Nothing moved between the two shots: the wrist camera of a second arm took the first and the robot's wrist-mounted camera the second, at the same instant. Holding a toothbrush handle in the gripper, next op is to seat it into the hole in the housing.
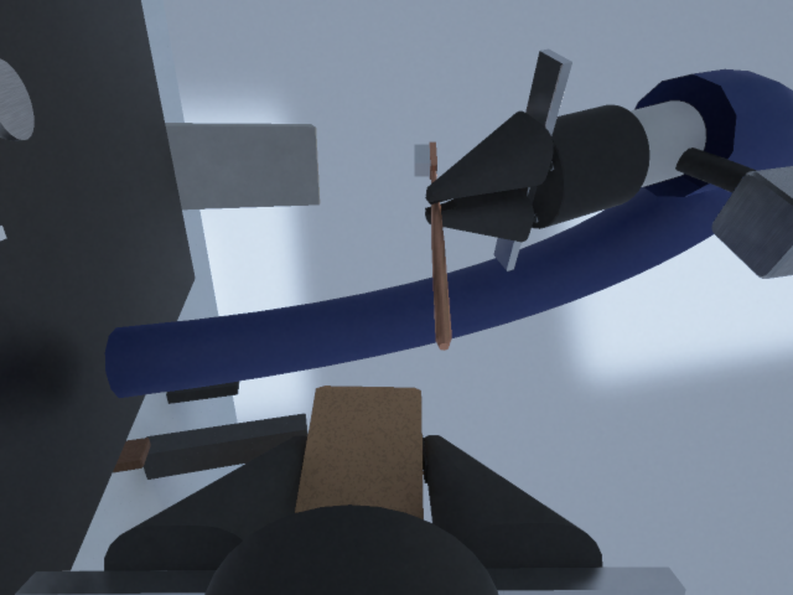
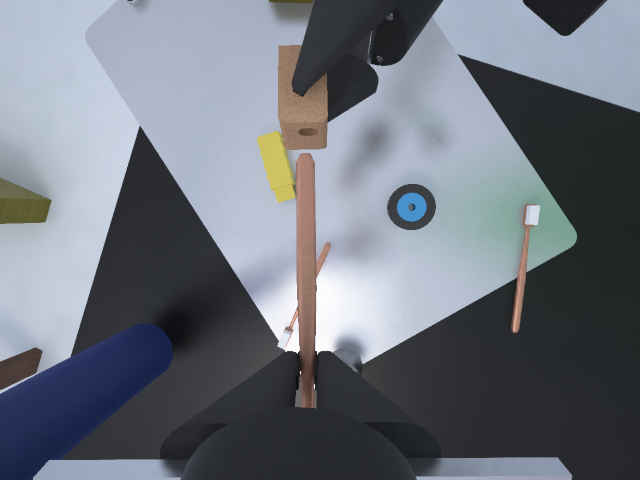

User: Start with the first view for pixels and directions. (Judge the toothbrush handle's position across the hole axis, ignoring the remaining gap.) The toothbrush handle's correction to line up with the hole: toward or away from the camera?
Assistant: Toward

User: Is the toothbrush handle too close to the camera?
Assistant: No.

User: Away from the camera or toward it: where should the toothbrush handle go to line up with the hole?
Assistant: Toward it

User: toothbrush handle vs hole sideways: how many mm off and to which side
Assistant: 22.1 mm, right

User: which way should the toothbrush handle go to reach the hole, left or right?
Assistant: left
